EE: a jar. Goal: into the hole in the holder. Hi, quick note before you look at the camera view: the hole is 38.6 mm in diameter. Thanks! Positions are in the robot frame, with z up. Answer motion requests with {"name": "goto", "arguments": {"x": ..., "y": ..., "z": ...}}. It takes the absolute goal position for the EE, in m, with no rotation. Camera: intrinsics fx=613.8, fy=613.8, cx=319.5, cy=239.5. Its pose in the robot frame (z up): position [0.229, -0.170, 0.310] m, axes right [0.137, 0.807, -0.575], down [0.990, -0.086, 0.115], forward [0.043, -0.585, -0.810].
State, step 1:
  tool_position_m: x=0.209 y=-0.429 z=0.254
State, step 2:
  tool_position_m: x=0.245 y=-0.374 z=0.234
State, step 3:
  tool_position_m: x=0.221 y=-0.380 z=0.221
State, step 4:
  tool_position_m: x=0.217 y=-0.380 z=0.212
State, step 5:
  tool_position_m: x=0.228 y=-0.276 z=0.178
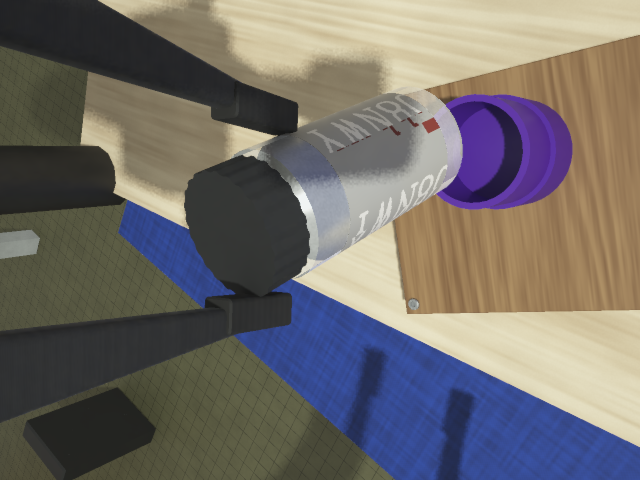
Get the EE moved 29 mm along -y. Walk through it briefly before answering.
Now at x=0.228 y=-0.276 z=0.178
Move by x=0.000 y=-0.029 z=0.000
x: 0.228 + 0.000 = 0.228
y: -0.276 - 0.029 = -0.305
z: 0.178 + 0.000 = 0.178
Answer: {"name": "goto", "arguments": {"x": 0.228, "y": -0.305, "z": 0.178}}
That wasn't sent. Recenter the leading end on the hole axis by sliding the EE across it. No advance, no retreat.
{"name": "goto", "arguments": {"x": 0.233, "y": -0.272, "z": 0.178}}
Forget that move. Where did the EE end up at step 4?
x=0.217 y=-0.380 z=0.212
